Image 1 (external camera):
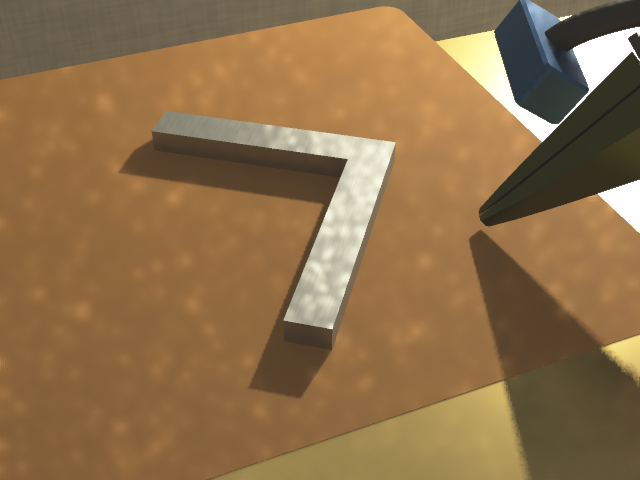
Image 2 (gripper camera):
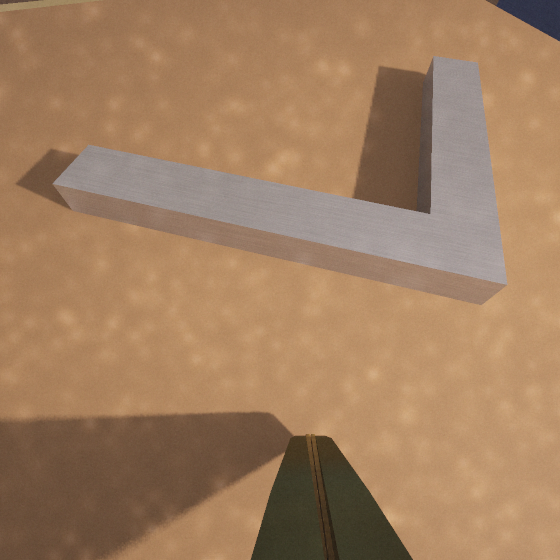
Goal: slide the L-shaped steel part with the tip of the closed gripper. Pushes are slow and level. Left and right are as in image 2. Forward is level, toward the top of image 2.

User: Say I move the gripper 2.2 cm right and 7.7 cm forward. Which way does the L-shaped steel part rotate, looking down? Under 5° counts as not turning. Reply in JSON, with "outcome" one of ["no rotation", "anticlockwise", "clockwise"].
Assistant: {"outcome": "no rotation"}
